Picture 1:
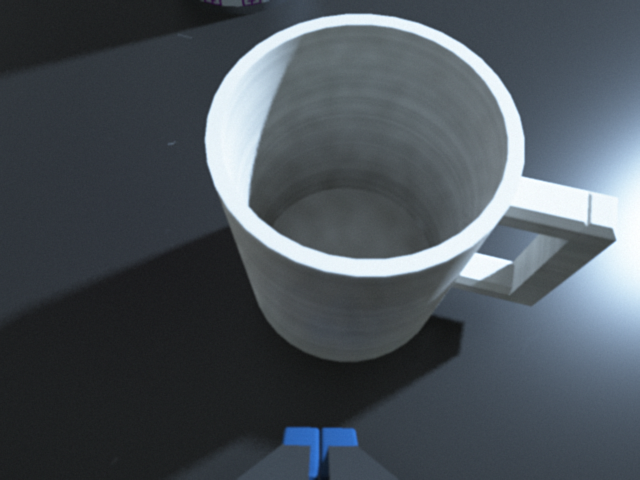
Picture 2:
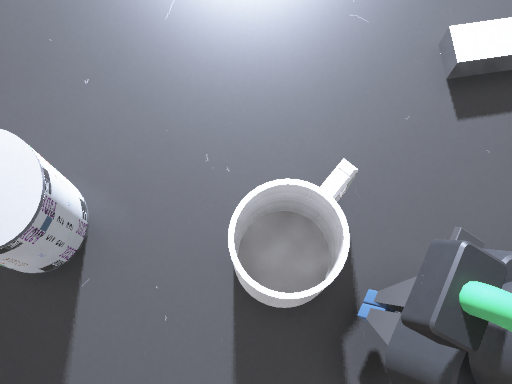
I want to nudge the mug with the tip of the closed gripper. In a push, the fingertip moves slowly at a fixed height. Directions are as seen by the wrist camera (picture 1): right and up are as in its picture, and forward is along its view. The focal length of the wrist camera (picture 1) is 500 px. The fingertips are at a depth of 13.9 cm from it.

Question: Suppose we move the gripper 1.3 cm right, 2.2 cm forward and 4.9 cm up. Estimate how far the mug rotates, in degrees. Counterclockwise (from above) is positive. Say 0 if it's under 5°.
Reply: 0
